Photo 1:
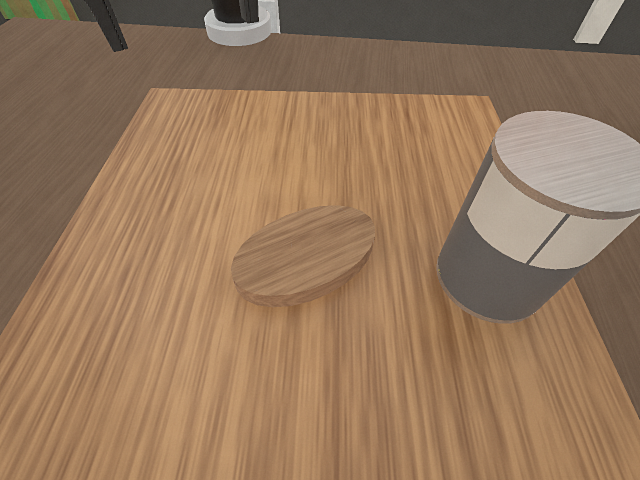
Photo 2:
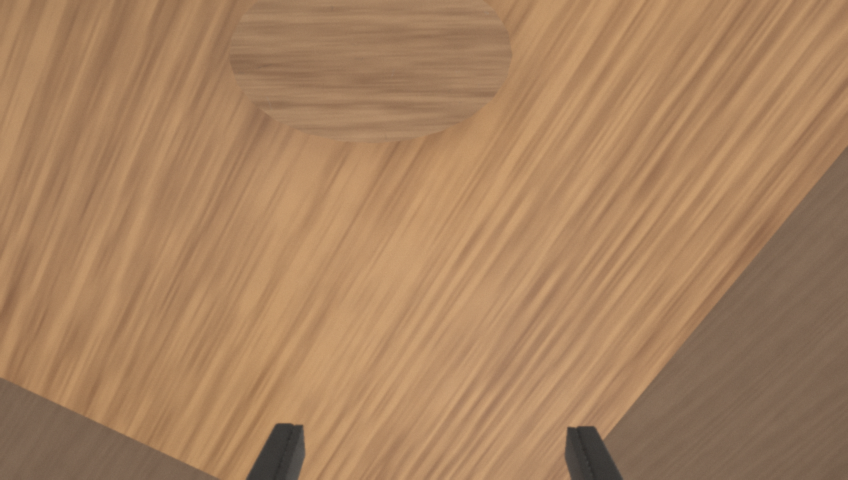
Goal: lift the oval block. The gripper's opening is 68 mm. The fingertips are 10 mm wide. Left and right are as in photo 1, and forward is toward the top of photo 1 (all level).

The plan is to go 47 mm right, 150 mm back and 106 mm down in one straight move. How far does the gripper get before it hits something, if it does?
All the way
